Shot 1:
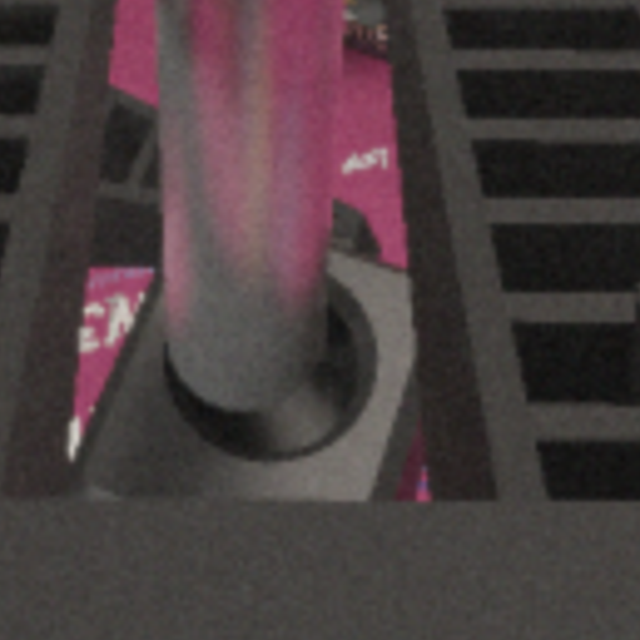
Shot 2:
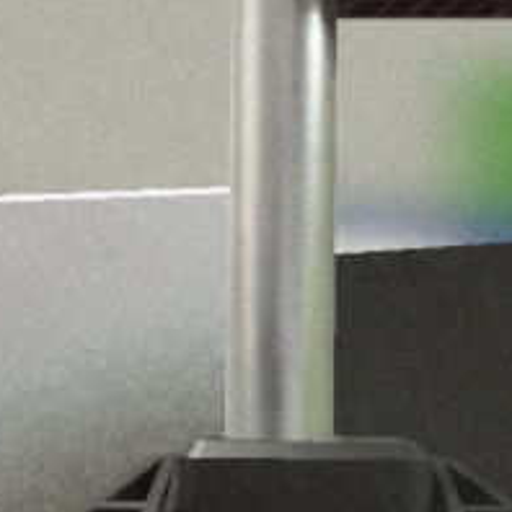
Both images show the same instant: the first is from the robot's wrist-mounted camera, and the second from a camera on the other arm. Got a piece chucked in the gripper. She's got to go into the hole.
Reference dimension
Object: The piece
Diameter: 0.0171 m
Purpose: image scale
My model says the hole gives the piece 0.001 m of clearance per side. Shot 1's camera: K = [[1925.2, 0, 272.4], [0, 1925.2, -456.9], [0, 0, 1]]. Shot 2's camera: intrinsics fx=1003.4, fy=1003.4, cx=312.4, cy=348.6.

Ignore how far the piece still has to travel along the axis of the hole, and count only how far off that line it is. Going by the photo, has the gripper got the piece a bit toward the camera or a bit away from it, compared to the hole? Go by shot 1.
A bit away from the camera, 2.3 mm.
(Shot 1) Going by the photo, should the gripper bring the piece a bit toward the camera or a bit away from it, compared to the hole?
A bit toward the camera, 2.3 mm.
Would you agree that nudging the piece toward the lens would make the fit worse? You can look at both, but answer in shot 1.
No
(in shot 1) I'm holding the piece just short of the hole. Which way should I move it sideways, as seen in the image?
Right.
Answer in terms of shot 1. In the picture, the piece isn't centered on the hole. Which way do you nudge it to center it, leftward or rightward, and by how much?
Rightward, 2.8 mm
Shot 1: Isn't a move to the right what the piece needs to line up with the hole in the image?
Yes
